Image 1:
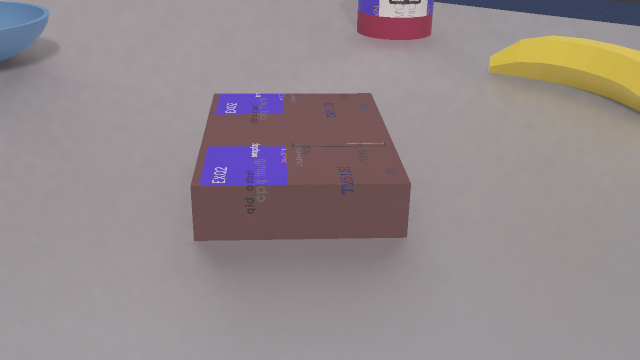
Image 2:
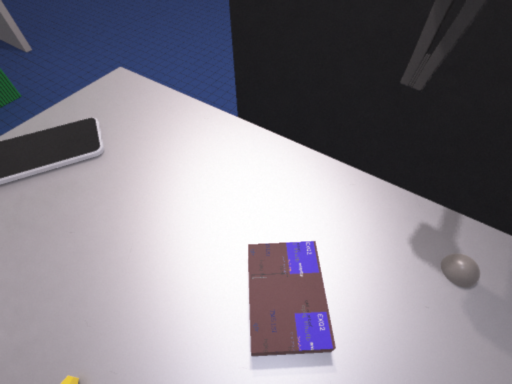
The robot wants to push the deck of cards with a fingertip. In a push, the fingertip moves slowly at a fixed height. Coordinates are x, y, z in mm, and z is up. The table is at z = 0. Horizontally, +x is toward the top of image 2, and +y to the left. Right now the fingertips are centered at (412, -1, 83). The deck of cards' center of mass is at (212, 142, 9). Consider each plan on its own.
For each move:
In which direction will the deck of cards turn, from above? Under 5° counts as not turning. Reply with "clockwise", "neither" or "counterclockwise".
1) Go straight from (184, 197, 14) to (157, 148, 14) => counterclockwise
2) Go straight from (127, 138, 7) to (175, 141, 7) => neither
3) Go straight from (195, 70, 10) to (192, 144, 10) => clockwise
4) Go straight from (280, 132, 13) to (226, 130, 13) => clockwise
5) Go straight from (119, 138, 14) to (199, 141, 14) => neither
